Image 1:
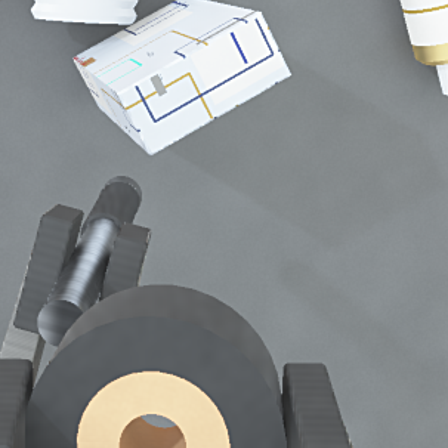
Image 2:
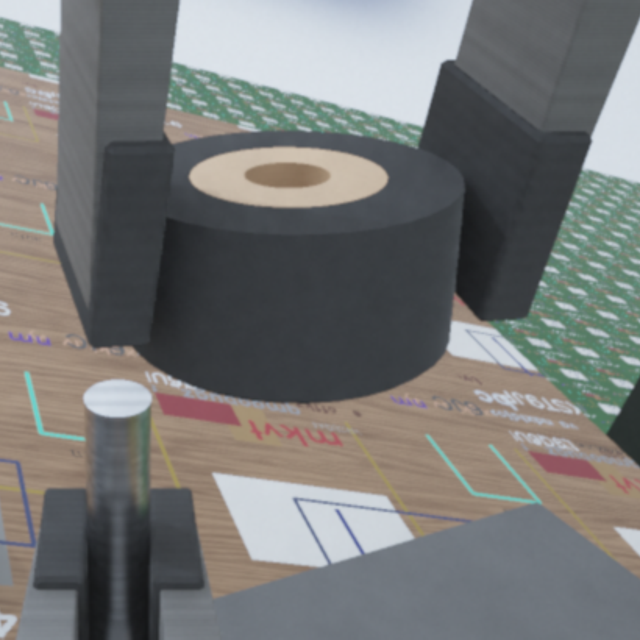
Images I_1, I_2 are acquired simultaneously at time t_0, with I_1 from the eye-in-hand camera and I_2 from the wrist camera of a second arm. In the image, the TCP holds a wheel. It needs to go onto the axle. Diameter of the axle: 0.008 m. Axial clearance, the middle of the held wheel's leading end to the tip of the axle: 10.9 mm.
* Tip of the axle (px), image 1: (61, 323)
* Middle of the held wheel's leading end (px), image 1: (163, 398)
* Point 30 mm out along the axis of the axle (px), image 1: (24, 403)
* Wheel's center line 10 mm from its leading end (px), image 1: (157, 424)
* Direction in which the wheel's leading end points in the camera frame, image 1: [0.11, -0.06, 0.99]
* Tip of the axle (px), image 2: (117, 398)
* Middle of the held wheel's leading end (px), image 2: (283, 327)
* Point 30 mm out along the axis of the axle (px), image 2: (116, 156)
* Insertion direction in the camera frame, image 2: [0.01, 0.90, 0.43]
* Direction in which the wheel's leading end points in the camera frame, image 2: [0.04, 0.92, 0.38]
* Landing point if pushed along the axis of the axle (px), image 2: (277, 410)
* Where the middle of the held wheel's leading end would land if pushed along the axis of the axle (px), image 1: (167, 369)

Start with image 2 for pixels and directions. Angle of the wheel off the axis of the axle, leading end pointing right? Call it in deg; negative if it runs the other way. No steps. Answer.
2.1

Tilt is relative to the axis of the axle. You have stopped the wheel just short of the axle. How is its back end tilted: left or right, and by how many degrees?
Left, 2.1°

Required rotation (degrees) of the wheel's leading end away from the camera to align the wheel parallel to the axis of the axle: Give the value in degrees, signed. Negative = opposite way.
3.0

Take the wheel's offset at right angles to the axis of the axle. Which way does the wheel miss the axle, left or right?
right

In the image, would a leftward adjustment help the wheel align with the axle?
Yes

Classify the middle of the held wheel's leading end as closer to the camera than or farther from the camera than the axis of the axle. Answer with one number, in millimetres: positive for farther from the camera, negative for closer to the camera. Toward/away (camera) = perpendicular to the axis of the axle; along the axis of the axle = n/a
-1.1

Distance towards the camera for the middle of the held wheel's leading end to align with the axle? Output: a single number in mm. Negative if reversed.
-1.1
